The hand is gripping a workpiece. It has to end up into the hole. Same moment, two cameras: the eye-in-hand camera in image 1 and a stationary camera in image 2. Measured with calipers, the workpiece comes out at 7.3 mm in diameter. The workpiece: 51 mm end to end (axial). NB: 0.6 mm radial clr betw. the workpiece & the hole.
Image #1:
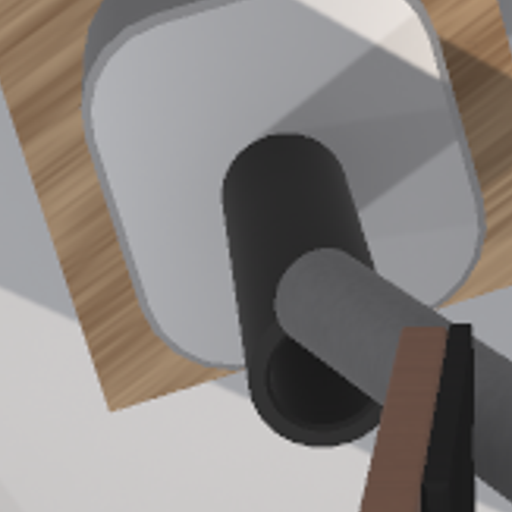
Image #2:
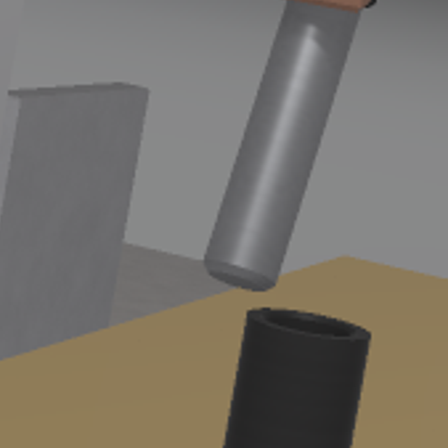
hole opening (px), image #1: (326, 374)
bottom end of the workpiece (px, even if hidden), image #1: (315, 292)
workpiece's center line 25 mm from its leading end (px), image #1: (481, 408)
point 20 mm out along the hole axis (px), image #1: (352, 486)
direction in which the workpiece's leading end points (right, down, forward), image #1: [-0.54, -0.19, 0.82]
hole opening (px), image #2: (309, 323)
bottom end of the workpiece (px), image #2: (236, 281)
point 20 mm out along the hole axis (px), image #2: (345, 115)
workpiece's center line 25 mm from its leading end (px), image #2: (313, 40)
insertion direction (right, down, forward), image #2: [-0.17, 0.98, 0.02]
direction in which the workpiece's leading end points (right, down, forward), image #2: [-0.30, 0.90, -0.31]
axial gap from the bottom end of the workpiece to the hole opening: 2.4 mm
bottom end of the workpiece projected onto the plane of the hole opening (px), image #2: (232, 306)
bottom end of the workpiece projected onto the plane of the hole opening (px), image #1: (313, 281)
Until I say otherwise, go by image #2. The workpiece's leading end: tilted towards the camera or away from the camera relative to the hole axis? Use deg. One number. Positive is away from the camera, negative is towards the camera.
-20
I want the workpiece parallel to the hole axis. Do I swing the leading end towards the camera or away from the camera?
away
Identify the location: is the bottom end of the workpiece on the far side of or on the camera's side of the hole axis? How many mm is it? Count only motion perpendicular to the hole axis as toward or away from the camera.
far side, 1.7 mm
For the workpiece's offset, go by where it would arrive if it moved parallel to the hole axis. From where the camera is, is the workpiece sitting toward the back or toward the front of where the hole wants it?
back
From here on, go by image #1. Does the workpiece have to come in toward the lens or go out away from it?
out
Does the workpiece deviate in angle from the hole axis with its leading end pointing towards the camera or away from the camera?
towards
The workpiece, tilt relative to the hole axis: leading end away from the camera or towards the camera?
towards
